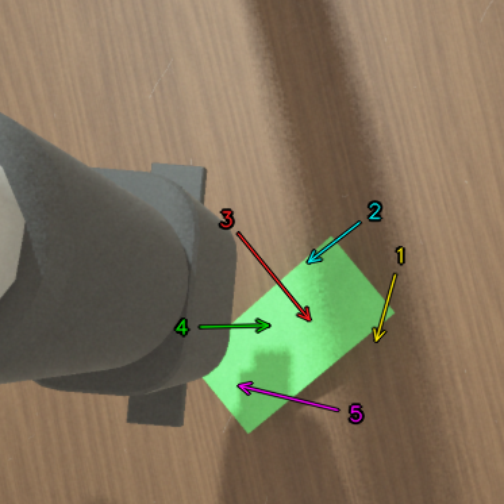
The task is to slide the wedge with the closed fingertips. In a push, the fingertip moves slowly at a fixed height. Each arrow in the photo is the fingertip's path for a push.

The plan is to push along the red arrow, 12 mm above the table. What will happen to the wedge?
It slides along with almost no turn.
